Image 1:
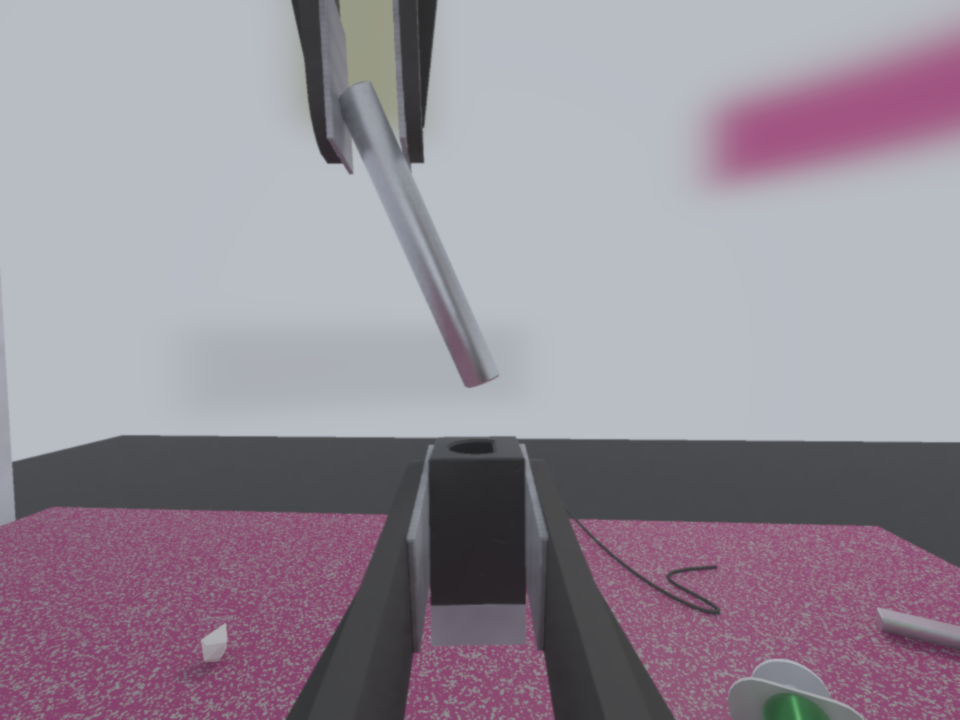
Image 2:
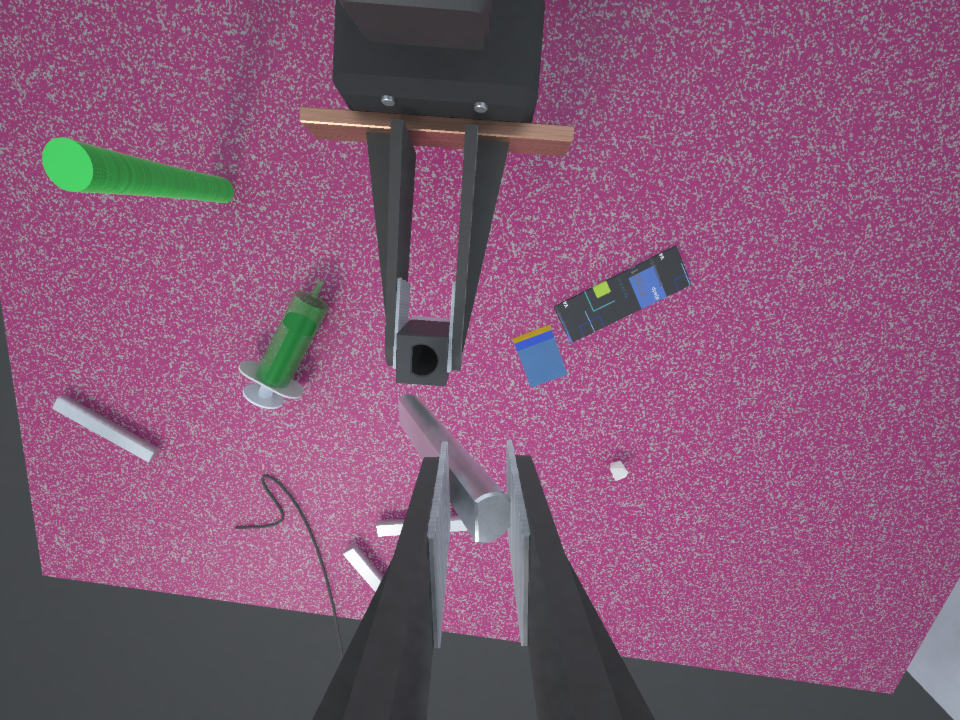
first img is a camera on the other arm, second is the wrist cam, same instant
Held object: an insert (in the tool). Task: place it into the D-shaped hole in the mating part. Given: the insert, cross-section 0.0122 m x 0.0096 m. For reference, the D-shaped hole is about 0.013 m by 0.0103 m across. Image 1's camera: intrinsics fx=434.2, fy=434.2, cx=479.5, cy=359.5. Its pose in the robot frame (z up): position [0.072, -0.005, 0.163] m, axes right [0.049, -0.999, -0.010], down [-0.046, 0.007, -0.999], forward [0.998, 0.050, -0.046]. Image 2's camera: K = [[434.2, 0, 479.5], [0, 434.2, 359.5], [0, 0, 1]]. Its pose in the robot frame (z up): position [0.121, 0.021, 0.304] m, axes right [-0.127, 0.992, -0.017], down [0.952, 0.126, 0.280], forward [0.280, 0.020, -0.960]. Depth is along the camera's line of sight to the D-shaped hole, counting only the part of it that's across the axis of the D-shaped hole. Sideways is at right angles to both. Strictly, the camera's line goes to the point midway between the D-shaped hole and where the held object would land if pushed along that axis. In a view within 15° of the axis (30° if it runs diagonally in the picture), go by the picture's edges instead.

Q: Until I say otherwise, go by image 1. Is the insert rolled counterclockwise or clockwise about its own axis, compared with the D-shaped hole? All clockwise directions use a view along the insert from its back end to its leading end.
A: Counterclockwise

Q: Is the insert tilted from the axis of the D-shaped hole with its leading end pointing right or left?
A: Right

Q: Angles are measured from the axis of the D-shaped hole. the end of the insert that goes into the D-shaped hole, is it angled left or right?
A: right

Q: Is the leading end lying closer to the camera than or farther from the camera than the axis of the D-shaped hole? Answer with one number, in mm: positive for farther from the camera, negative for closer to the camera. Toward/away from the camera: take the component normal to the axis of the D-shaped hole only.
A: +15.3

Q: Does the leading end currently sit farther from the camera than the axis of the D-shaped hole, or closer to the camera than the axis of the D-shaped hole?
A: Farther

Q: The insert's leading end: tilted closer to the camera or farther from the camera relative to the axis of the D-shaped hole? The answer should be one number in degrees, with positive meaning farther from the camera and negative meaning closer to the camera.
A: +5

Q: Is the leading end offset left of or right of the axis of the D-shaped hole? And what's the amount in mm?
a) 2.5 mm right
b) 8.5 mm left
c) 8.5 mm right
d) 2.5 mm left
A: a

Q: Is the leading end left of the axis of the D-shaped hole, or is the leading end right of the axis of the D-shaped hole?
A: Right

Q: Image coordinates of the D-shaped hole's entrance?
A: (476, 446)

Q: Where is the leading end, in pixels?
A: (486, 378)

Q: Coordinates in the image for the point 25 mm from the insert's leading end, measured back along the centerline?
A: (447, 292)

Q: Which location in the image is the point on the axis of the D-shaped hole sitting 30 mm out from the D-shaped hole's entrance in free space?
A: (475, 317)

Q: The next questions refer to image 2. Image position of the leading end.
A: (407, 409)

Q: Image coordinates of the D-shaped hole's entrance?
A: (421, 360)

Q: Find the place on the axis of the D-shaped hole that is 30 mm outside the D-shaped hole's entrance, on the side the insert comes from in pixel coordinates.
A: (408, 385)

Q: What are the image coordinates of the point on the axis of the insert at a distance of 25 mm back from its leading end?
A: (425, 433)

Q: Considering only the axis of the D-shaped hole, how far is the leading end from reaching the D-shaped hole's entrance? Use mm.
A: 14.3 mm

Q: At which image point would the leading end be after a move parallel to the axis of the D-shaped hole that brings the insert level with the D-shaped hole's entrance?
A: (413, 396)

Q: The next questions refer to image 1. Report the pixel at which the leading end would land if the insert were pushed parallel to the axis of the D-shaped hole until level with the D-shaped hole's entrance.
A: (486, 431)

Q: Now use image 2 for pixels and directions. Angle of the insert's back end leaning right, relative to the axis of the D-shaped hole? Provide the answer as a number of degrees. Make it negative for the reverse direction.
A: +20
